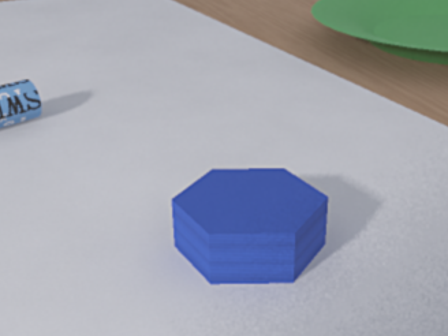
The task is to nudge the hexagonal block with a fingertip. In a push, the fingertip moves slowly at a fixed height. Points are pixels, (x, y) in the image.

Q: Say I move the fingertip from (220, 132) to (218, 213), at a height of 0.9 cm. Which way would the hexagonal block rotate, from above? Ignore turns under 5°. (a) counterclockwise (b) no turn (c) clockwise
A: a
